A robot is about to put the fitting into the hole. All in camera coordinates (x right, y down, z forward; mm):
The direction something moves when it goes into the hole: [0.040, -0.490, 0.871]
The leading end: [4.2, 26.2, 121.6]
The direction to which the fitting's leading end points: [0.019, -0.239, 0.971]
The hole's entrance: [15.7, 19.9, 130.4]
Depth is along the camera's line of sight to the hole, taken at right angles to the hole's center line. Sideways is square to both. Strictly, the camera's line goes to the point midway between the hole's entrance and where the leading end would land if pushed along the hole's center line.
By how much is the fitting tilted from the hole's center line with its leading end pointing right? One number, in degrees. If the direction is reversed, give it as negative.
-2
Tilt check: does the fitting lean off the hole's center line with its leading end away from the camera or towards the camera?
Away
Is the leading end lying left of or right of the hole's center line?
Left
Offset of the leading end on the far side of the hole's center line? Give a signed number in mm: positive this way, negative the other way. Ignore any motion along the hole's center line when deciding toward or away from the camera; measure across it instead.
0.3
